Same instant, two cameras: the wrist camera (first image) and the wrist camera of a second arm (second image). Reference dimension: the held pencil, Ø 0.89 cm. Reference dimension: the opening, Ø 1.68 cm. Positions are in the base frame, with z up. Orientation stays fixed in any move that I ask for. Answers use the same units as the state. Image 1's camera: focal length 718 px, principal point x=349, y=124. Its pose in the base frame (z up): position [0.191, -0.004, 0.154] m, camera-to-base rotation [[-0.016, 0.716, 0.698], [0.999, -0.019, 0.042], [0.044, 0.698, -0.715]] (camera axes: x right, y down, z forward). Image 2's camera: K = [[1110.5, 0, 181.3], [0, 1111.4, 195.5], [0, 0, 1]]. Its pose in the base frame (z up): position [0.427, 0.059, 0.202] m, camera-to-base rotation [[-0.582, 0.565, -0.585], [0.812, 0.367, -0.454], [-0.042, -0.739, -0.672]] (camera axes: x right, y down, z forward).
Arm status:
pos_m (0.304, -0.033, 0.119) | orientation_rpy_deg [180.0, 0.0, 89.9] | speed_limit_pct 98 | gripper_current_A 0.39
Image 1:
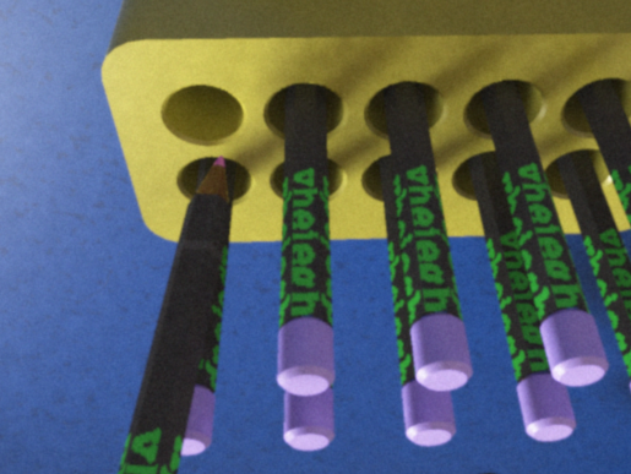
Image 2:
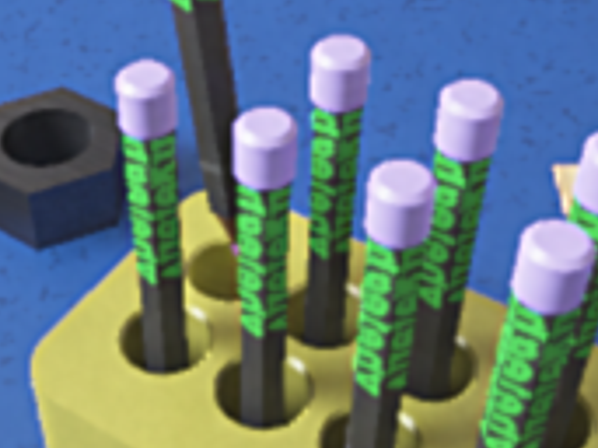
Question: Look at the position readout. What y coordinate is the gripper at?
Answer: -0.033 m
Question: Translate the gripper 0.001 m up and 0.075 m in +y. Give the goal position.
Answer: (0.304, 0.042, 0.120)
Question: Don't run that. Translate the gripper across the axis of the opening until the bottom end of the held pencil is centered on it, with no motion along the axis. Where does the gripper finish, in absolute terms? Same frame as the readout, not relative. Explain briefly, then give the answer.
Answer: Now at (0.304, -0.033, 0.119)
Move by (-0.003, -0.004, 0.000)
x: 0.304 - 0.003 = 0.301
y: -0.033 - 0.004 = -0.037
z: 0.119 + 0.000 = 0.119
Answer: (0.301, -0.037, 0.119)
